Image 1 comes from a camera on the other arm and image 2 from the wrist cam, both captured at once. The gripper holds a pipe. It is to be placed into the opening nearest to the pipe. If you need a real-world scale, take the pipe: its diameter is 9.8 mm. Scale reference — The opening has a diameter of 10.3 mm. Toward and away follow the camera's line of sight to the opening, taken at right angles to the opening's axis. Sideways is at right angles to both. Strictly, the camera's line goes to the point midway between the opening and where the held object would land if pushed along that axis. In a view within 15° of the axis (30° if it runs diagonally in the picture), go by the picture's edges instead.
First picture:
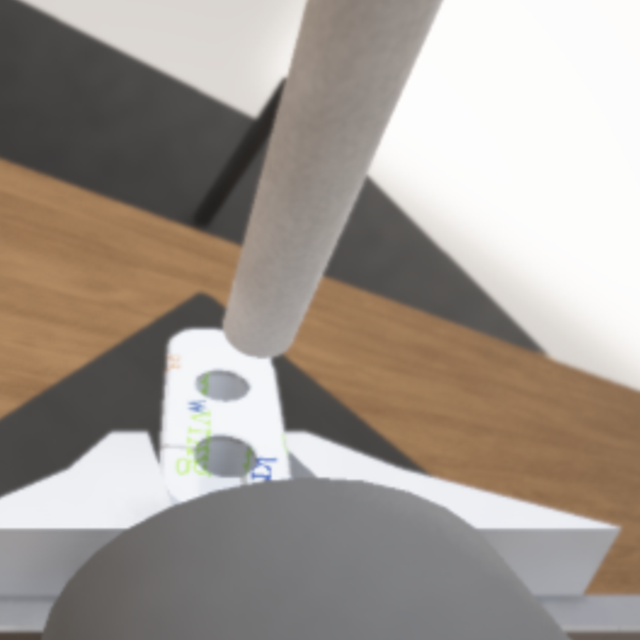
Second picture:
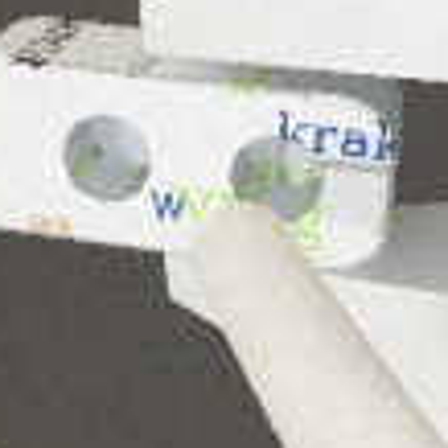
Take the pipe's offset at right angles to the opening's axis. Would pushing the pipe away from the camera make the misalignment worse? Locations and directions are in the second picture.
No

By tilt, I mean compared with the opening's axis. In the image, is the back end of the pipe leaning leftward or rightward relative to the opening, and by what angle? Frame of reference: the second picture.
Rightward, 20°
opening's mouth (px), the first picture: x=225, y=454
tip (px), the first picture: x=258, y=329
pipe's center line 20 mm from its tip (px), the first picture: x=296, y=220
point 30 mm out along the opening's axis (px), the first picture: x=252, y=289
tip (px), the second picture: x=240, y=250
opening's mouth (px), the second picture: x=275, y=181
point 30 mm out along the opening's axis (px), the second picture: x=232, y=294
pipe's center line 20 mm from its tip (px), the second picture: x=295, y=340
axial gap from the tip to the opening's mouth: 23.8 mm
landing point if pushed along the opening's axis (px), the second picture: x=274, y=166
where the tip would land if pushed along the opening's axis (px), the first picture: x=235, y=453

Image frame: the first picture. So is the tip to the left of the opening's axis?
no

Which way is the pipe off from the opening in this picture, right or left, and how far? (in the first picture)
Right, 1.7 mm
